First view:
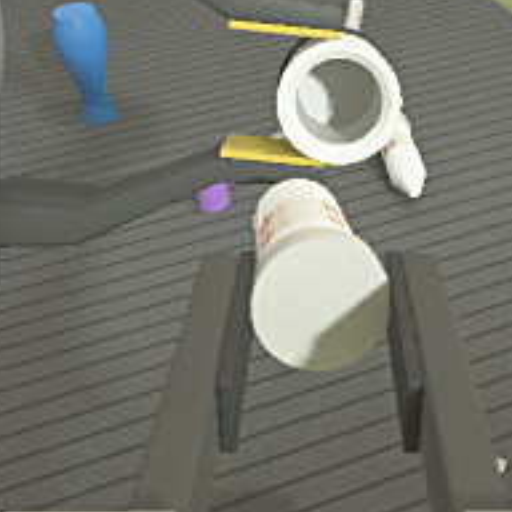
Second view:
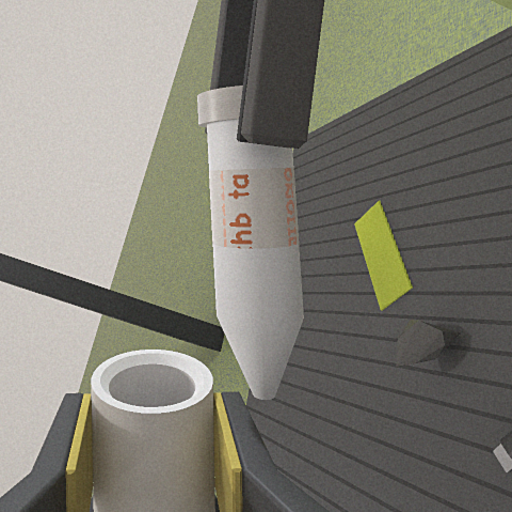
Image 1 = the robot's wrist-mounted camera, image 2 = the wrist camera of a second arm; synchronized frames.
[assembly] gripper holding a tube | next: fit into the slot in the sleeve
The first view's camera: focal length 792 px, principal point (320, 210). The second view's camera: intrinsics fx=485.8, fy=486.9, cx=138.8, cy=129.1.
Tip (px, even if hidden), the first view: (292, 201)
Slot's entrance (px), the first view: (339, 103)
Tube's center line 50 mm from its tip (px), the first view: (312, 271)
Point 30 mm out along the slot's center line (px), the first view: (342, 125)
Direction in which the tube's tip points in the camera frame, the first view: [-0.11, -0.26, 0.96]
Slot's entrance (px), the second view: (151, 377)
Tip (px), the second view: (264, 394)
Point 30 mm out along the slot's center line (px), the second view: (149, 250)
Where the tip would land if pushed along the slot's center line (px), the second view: (264, 396)
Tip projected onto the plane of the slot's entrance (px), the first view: (292, 201)
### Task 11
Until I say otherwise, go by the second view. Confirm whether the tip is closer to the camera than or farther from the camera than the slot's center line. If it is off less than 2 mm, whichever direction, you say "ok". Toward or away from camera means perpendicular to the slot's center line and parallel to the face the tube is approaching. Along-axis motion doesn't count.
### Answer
Closer
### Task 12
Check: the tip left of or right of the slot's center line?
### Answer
Right
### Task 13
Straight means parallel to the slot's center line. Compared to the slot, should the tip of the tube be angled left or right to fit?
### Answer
Left.
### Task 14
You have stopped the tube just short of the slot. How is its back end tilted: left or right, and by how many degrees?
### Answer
Left, 2°
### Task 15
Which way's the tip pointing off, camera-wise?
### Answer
Toward the camera.
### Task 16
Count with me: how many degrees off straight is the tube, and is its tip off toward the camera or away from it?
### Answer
6 degrees, toward the camera.
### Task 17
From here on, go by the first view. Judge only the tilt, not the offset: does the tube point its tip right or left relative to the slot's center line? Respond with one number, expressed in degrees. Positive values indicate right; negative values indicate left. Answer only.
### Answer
-6
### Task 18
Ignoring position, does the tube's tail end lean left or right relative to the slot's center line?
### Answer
Right
